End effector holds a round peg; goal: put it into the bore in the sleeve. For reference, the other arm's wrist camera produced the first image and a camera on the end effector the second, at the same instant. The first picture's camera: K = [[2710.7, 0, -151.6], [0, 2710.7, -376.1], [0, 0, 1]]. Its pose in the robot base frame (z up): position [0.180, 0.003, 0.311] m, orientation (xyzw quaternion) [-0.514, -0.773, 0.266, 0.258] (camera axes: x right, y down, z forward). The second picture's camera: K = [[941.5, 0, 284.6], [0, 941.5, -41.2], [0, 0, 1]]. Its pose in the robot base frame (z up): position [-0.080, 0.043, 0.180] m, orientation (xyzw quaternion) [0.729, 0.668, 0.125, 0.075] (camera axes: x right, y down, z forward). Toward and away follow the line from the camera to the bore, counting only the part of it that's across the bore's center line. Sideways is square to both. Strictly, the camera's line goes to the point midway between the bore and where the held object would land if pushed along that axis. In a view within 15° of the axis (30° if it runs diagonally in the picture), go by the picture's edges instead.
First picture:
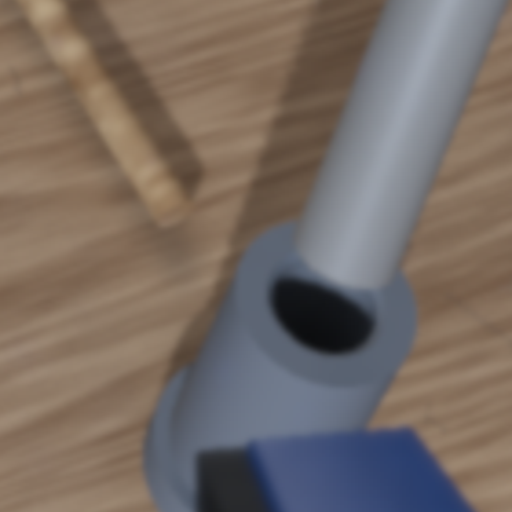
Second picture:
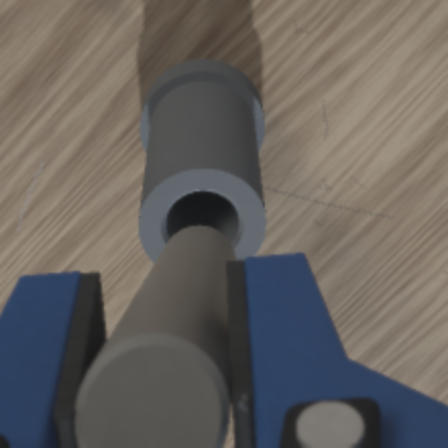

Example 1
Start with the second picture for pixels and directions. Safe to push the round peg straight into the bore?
Not yet. Tilt the round peg's back end 2 deg right and 26 deg to the far side, pivoting on its leading end. Move the round peg 0.0006 m right and 0.0006 m to the near side. Then push it straight in.
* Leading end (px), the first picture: (342, 259)
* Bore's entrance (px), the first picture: (326, 301)
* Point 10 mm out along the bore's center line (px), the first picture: (349, 257)
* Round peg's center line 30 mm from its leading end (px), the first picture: (434, 32)
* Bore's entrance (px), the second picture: (202, 226)
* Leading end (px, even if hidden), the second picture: (198, 264)
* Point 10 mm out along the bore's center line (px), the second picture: (202, 261)
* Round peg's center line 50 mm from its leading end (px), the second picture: (176, 338)
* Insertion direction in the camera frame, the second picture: [-0.08, -0.28, 0.96]
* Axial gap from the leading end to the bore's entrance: 0.0099 m
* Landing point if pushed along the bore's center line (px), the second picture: (199, 229)
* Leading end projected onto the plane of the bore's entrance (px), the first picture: (319, 303)
